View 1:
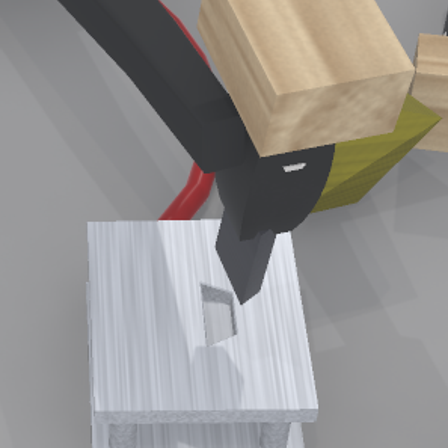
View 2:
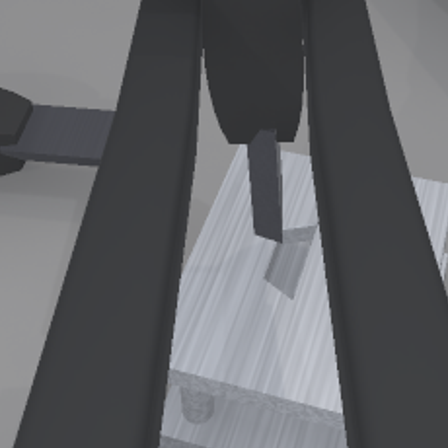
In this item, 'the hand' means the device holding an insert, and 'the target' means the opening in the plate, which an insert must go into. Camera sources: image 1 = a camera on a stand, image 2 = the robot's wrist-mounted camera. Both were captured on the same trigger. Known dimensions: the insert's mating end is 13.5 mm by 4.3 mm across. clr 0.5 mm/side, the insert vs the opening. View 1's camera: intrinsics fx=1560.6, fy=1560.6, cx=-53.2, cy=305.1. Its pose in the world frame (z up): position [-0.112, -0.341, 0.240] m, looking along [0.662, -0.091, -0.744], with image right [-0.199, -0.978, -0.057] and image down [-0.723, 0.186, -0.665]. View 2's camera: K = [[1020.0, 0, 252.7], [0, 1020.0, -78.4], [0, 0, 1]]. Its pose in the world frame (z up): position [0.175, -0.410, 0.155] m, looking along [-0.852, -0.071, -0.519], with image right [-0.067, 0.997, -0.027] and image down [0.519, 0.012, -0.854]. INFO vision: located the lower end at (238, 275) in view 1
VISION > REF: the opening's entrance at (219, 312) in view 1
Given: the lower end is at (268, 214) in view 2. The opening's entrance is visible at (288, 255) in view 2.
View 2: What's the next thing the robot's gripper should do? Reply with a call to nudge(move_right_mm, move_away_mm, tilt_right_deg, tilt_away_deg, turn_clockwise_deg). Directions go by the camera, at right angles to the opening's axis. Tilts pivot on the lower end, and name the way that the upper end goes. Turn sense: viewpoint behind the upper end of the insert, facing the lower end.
nudge(3.0, -0.1, 2, -7, 16)
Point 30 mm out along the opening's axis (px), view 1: (232, 194)
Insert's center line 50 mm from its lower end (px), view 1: (292, 76)
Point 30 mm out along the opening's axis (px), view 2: (286, 112)
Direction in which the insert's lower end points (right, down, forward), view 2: [0.07, 0.91, 0.41]
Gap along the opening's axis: 9 mm
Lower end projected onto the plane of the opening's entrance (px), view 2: (270, 255)
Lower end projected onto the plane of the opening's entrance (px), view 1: (234, 309)
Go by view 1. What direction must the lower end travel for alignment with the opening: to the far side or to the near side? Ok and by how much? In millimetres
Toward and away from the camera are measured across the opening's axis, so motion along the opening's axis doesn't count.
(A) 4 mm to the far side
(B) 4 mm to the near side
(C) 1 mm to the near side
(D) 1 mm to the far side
C
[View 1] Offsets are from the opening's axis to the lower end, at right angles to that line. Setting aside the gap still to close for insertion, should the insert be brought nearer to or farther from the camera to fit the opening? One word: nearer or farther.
nearer
